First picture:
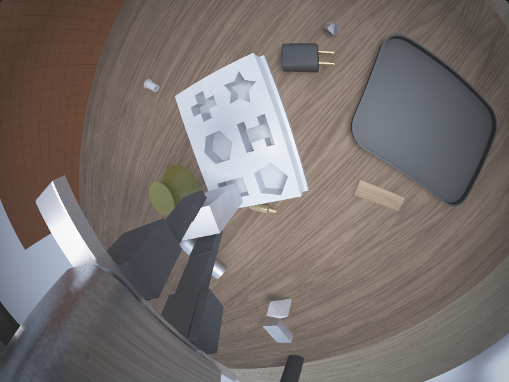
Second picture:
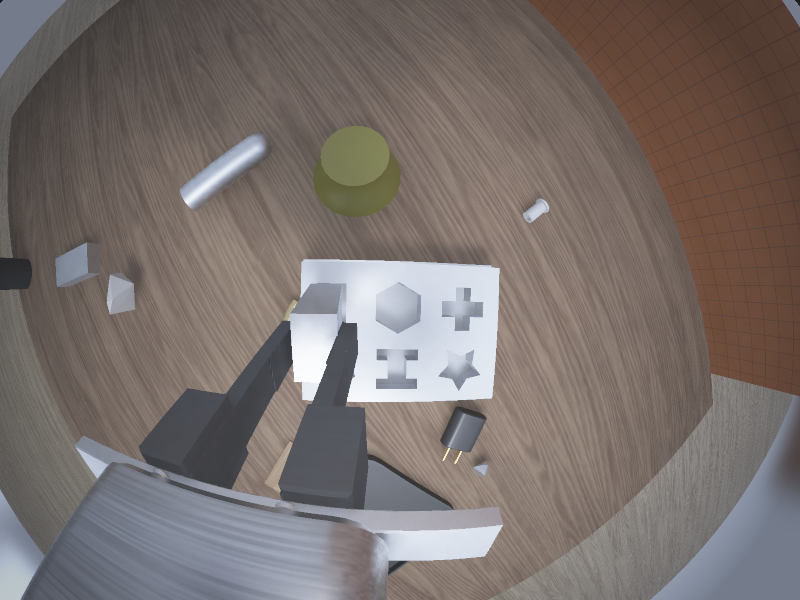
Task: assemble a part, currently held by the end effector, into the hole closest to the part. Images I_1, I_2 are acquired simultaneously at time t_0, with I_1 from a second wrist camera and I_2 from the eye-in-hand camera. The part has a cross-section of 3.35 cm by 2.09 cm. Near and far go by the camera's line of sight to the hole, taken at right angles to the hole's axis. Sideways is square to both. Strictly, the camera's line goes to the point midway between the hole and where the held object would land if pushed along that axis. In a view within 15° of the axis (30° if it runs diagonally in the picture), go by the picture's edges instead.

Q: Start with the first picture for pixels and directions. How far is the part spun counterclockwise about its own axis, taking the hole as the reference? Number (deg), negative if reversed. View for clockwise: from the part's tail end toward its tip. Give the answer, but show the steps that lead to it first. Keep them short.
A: Across its tip, its midline runs from (221, 187) to (228, 205)
Matched to the hole, that would run from (221, 187) to (228, 205)
So it's rolled about 0°
So: 0
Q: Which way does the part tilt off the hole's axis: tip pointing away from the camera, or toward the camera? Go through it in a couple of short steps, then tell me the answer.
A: Tip at (225, 196)
50 mm back along its center line: (206, 213)
If it were straight, that would be at (197, 218)
The difference has a component of 8.9 px toward the camera
At about 0.84 px/mm, that's 8.9 / 0.84 = 10.6 mm
Its tail end leans asin(10.6 / 50) = 12° that way, so its tip points away from the camera
So: Away
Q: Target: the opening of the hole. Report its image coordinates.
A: (232, 189)
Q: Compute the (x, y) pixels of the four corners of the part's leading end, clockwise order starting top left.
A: (207, 191), (236, 182), (243, 201), (214, 209)
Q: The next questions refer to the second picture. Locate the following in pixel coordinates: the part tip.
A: (326, 308)
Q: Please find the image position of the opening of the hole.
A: (331, 306)
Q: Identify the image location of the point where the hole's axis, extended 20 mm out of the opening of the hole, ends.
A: (327, 308)
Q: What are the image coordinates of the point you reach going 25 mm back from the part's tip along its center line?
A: (323, 319)
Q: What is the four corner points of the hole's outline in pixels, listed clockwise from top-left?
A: (317, 283), (346, 283), (345, 330), (316, 329)
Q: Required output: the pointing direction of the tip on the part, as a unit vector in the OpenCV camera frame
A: [-0.14, -0.26, 0.96]
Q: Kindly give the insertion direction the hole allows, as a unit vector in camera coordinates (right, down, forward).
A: [-0.10, -0.05, 0.99]
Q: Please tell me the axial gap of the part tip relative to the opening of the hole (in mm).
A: 19.0
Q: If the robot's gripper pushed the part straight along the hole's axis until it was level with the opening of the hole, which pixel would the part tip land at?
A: (330, 306)
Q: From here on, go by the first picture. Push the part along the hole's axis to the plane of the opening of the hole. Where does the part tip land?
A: (233, 190)
